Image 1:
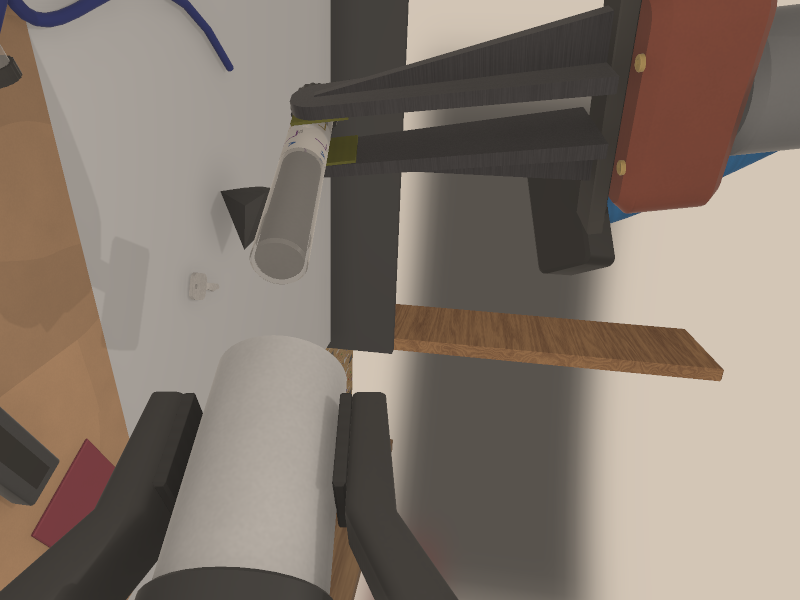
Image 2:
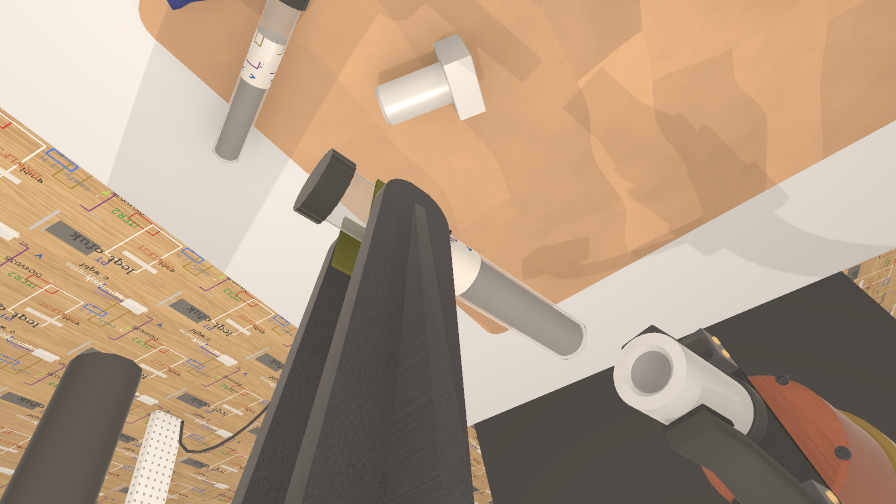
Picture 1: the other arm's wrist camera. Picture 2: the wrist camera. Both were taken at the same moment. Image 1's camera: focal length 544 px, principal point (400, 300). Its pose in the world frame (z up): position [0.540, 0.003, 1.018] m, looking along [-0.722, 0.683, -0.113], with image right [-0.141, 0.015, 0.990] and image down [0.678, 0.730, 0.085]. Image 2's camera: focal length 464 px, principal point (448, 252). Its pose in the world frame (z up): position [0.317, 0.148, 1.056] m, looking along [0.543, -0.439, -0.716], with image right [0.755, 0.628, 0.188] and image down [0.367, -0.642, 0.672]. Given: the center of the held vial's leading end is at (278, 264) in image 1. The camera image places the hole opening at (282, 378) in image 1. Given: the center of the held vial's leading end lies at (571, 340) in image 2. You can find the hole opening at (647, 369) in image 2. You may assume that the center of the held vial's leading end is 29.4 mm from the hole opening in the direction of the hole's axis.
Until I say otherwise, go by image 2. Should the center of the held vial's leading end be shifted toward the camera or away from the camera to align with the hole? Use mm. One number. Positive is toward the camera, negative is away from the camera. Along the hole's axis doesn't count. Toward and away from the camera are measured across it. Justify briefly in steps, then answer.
Image 2: tip at (571, 340), hole at (647, 369)
Image 1: tip at (278, 264), hole at (282, 378)
Let g be the gap along the axis, d the offset away from image 2's camera, and s the offset downward in image 2
s ≈ 4.7 mm
In image 2 it looks 23.9 mm out along the axis: 0.61 g + 0.79 d - 0.02 s = 23.9
In image 1 it looks -6.2 mm across the axis (right is positive): -0.97 d + 0.25 s = -6.2
Solving: g = 29.5 mm, d = 7.6 mm
Answer: 7.6
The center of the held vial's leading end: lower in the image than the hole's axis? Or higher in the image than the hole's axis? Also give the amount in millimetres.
lower, 4.7 mm
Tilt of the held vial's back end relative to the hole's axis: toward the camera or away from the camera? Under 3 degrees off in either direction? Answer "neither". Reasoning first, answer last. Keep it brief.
If it were straight, the held vial would be seen about 46° from end-on
It's seen about 46° from end-on
Its back end leans 46 - 46 = 0°
Answer: neither
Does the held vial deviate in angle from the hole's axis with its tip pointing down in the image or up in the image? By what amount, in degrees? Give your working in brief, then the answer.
Tip at (571, 340)
50 mm back along its center line: (458, 270)
If it were straight, that would be at (456, 274)
The difference has a component of 4.9 px up in the image
At about 3.5 px/mm, that's 4.9 / 3.5 = 1.4 mm
Its back end leans asin(1.4 / 50) = 2° that way, so its tip points down in the image
Answer: down, 2 degrees
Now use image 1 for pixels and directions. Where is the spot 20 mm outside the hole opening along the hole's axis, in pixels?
(295, 313)
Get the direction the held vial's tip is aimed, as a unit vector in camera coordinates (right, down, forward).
[0.02, 0.66, -0.75]
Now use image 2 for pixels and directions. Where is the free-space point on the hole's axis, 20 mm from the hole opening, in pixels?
(611, 348)
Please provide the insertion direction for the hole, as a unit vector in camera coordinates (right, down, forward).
[0.77, 0.46, 0.43]
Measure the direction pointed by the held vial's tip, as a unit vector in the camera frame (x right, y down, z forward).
[0.76, 0.49, 0.43]
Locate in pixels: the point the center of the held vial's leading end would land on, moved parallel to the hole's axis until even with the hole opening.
(625, 371)
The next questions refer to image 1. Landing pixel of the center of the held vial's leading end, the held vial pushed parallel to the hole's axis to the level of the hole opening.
(256, 355)
